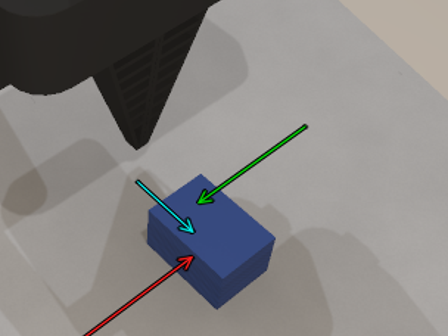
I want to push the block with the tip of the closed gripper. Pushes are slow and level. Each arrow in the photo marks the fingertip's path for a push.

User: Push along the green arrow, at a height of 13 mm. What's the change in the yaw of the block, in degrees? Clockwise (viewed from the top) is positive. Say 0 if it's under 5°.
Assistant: -21
